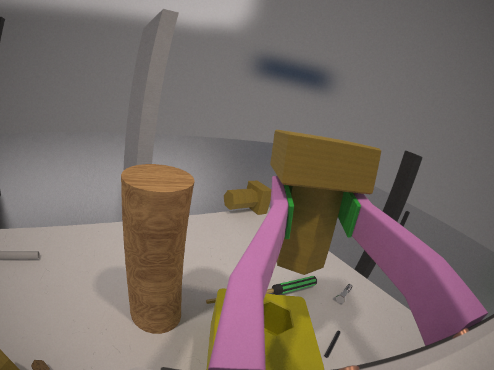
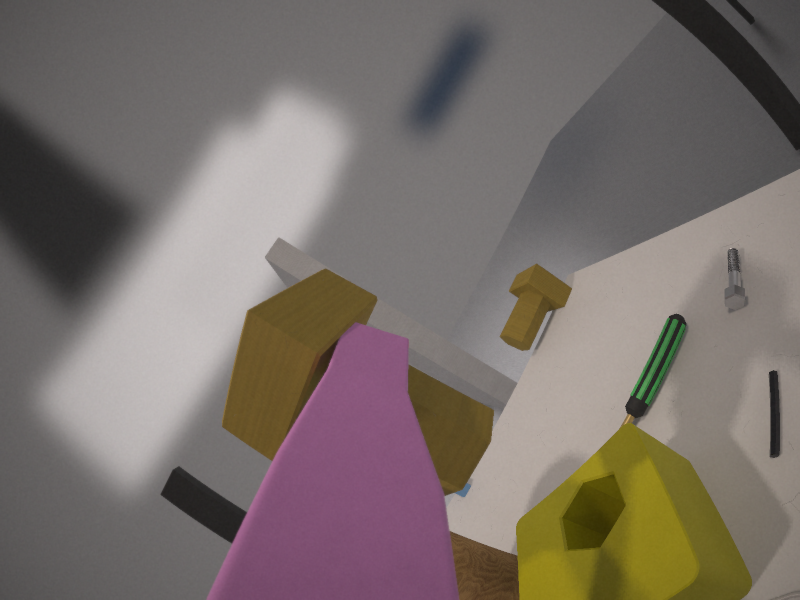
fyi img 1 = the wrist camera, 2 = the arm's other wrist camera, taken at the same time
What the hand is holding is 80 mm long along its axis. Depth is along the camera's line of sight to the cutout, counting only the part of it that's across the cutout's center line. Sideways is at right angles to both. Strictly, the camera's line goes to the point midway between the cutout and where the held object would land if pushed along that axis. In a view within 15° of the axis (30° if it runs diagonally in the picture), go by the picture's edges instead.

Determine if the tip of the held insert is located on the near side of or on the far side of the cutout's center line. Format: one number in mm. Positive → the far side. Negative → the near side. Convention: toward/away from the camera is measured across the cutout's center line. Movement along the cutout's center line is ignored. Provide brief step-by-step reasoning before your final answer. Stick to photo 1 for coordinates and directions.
Photo 1: tip at (298, 259), cutout at (273, 317)
Photo 2: tip at (469, 454), cutout at (590, 512)
Let g be the gap along the axis, d the offset away from photo 1's camera, and s the offset to the right in photo 1
s ≈ -0.2 mm
In photo 1 it looks 41.4 mm out along the axis: 0.67 g + 0.75 d = 41.4
In photo 2 it looks 0.0 mm across the axis (down is positive): -0.88 d - 0.48 s = 0.0
Solving: g = 61.7 mm, d = 0.1 mm
=> 0.1

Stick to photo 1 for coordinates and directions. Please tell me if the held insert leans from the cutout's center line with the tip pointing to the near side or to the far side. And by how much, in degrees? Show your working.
If it were straight, the held insert would be seen about 57° from end-on
It's seen about 60° from end-on
Its tail end leans 60 - 57 = 3° to the far side, so its tip points to the near side
=> 3° to the near side

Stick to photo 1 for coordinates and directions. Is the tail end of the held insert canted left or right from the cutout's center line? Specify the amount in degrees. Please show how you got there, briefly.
Tip at (298, 259)
50 mm back along its center line: (314, 187)
If it were straight, that would be at (324, 190)
The difference has a component of 10.6 px left
At about 1.69 px/mm, that's 10.6 / 1.69 = 6.3 mm
Its tail end leans asin(6.3 / 50) = 7° that way, so its tip points right
=> 7° left
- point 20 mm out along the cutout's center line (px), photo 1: (280, 301)
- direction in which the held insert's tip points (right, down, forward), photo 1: [-0.12, 0.96, 0.25]
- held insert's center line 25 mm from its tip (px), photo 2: (406, 421)
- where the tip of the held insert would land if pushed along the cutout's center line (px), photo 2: (589, 511)
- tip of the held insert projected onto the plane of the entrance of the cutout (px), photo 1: (272, 316)
